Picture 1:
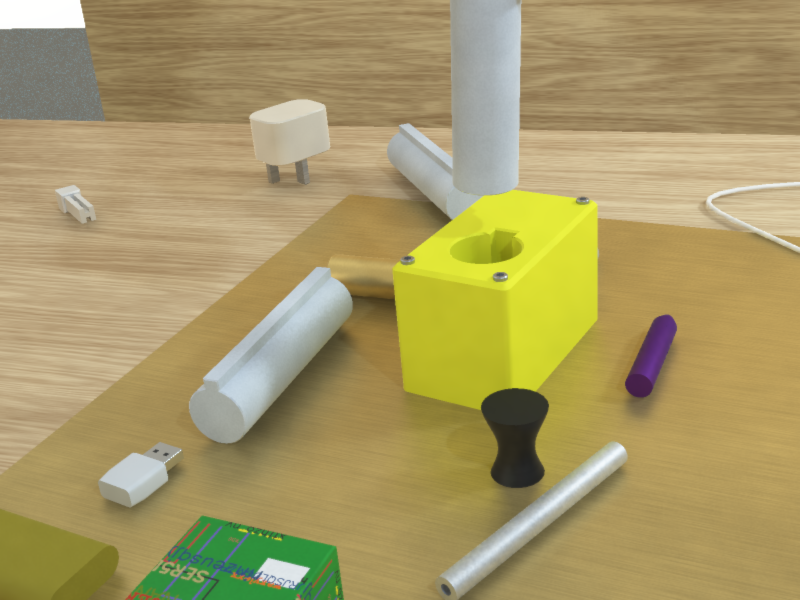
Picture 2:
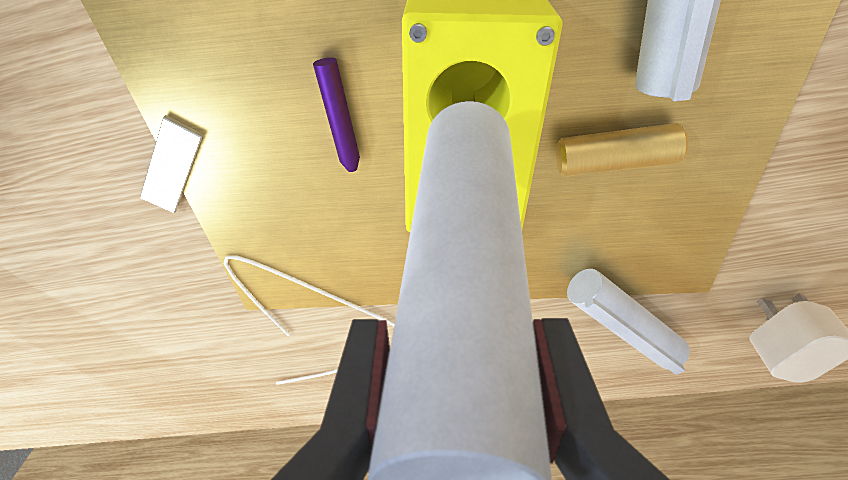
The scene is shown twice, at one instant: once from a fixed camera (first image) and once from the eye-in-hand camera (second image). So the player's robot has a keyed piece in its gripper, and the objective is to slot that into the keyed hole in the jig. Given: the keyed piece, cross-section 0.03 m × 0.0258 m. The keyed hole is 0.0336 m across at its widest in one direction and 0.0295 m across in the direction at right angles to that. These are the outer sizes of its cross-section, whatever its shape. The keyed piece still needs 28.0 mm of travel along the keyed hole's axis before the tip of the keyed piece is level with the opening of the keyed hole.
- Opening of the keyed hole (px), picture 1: [485, 247]
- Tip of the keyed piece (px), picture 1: [485, 183]
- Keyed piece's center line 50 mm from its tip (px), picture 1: [485, 58]
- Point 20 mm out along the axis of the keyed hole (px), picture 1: [483, 201]
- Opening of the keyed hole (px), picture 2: [469, 103]
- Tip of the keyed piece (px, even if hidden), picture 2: [468, 140]
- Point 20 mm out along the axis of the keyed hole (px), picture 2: [471, 128]
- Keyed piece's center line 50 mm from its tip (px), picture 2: [465, 245]
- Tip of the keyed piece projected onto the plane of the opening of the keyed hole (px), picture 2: [465, 103]
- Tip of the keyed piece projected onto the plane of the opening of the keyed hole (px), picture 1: [488, 247]
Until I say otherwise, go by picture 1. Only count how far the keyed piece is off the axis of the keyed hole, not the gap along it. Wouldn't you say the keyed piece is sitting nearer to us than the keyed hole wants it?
Yes
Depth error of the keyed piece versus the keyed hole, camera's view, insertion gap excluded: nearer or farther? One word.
nearer
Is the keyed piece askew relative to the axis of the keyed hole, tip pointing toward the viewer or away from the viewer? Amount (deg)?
Away, 1°
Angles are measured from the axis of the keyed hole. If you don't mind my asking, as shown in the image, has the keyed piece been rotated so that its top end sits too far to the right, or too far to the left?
Its top end sits 3° too far to the right.
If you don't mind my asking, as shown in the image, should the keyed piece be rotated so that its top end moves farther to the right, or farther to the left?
Its top end should move 3° farther to the left.
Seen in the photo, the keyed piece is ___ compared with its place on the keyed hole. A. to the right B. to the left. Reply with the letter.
A
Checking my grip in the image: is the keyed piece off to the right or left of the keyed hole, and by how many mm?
Right, 1 mm
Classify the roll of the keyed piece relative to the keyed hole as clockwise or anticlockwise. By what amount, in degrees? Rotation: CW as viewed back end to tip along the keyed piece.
Anticlockwise, 2°
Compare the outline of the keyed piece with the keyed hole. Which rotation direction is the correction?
Clockwise
